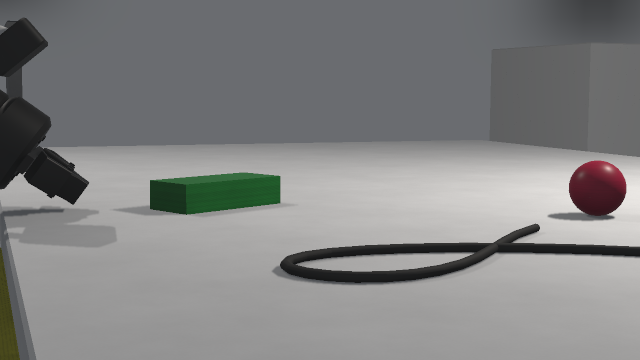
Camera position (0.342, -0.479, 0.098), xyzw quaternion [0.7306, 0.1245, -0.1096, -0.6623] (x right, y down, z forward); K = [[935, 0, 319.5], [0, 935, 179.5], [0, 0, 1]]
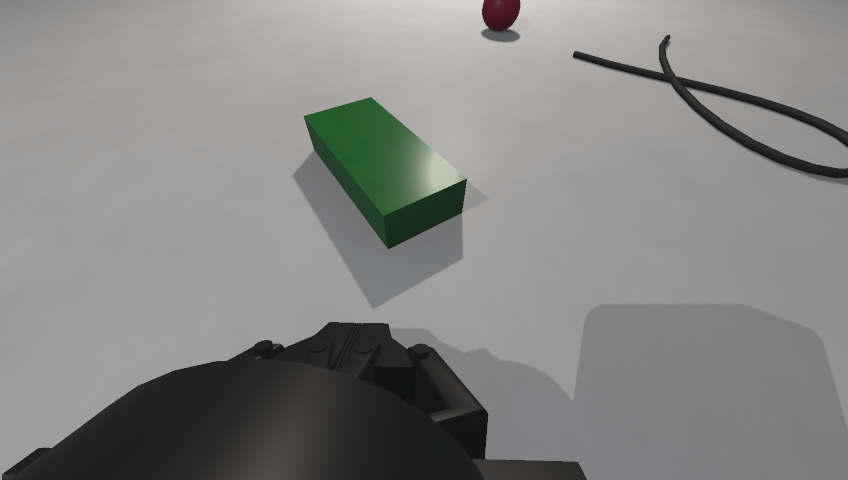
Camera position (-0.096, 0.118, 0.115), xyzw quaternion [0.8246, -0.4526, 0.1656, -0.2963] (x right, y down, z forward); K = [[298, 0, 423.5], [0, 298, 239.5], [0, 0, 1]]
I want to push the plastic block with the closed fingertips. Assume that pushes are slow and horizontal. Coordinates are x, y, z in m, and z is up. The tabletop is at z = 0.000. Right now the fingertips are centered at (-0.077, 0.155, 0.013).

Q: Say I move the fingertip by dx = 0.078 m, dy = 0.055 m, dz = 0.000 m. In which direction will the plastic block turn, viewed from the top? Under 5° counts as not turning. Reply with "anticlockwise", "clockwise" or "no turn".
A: anticlockwise

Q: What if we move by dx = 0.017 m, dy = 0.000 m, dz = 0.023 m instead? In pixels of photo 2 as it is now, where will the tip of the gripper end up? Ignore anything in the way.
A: (383, 275)

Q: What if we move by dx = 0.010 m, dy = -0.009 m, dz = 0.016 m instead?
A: (393, 319)

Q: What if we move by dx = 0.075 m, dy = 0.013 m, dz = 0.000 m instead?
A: (439, 206)

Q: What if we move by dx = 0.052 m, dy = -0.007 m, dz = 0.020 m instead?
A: (455, 223)
